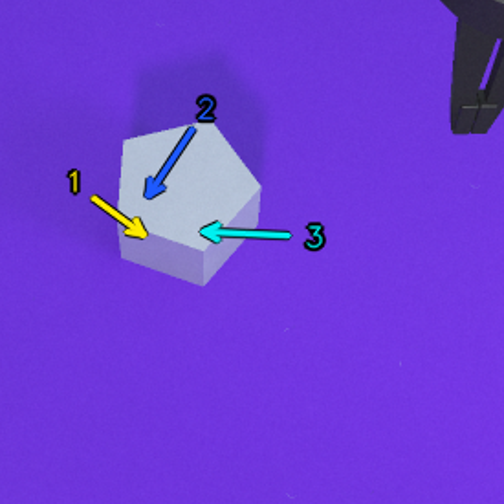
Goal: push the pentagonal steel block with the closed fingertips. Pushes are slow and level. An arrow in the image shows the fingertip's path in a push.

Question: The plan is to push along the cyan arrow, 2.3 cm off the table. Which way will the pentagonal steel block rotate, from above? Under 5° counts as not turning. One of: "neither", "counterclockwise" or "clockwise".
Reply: clockwise
